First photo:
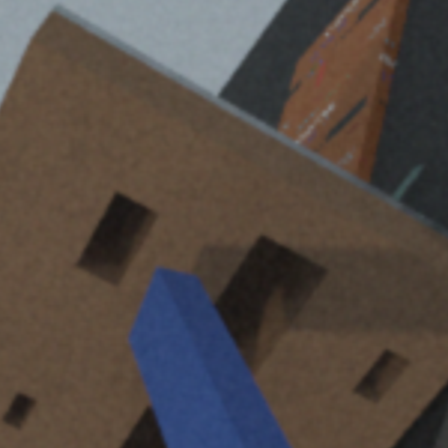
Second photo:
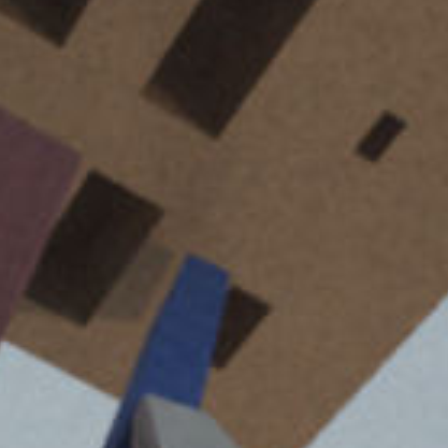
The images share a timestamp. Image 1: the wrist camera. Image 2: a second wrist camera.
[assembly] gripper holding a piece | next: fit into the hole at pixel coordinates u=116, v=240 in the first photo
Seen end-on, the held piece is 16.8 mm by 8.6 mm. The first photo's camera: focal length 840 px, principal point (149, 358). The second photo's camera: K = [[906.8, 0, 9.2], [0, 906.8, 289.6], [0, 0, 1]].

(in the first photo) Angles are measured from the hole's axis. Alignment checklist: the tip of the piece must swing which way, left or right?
right
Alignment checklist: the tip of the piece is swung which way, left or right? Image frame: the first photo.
left
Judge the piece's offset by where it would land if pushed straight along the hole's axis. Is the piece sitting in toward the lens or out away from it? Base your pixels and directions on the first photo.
out
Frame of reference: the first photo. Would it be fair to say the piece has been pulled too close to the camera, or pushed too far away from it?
pushed
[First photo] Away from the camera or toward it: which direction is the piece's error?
Away from the camera.
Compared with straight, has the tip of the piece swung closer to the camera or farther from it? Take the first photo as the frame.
closer
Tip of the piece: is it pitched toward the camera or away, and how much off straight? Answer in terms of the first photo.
Toward, 4.6°
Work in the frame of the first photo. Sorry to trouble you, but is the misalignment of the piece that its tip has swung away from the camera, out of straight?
No
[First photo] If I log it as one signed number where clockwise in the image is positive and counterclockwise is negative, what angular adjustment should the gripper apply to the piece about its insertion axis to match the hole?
9.0°
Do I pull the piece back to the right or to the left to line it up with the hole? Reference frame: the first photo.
left
